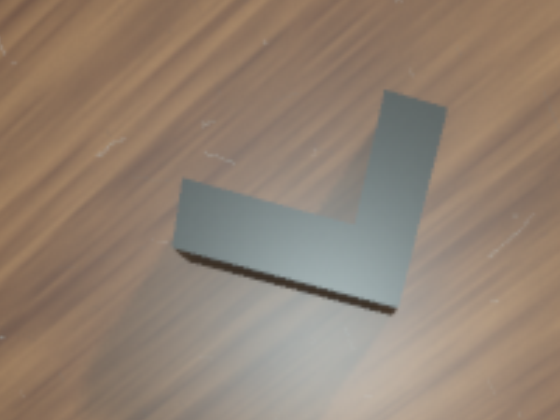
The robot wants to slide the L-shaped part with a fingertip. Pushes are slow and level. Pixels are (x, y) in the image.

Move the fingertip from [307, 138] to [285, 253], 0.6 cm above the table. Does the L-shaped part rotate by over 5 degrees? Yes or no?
Yes
